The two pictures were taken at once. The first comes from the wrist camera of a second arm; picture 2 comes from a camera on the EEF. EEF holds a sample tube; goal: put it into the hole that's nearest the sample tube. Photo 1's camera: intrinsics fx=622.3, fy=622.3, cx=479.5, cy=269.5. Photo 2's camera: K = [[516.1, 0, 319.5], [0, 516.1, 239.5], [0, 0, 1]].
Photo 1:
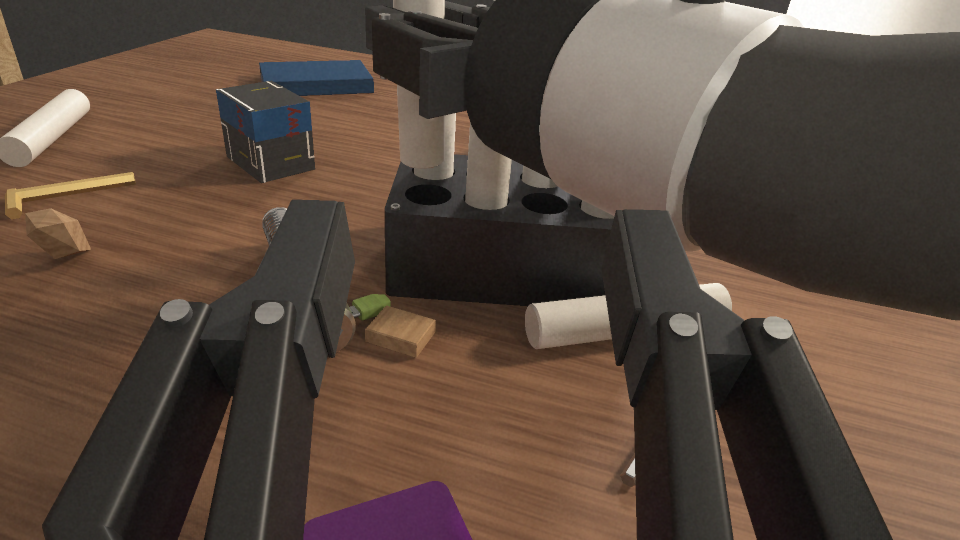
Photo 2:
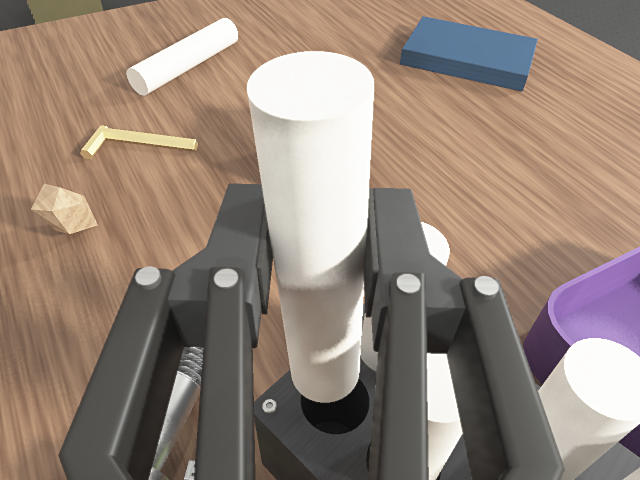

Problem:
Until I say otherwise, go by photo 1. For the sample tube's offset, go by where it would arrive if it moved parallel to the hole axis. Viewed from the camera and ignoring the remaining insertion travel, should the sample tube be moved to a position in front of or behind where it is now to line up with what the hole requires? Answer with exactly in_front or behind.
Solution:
behind

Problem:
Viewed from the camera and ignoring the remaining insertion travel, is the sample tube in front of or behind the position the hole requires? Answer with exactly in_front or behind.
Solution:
in_front

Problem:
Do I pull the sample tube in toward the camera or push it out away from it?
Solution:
Push it out away from the camera, 2.3 mm.

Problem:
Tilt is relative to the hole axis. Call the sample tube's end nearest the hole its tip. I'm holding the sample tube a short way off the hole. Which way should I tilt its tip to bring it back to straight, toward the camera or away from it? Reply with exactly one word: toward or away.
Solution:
toward

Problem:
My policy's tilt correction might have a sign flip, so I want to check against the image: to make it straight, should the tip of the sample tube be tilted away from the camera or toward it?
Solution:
The tip should be tilted toward the camera.

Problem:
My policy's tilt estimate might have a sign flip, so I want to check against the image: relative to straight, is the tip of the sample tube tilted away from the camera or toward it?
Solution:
The tip is tilted away from the camera.

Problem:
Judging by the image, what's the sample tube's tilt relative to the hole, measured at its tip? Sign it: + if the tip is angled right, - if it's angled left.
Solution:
2.2°

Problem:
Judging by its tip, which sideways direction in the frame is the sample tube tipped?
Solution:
Right

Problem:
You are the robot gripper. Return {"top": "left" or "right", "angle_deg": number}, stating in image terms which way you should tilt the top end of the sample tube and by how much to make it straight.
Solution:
{"top": "right", "angle_deg": 2.2}

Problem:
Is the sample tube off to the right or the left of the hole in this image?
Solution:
The left

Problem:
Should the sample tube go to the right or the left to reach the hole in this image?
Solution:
The right
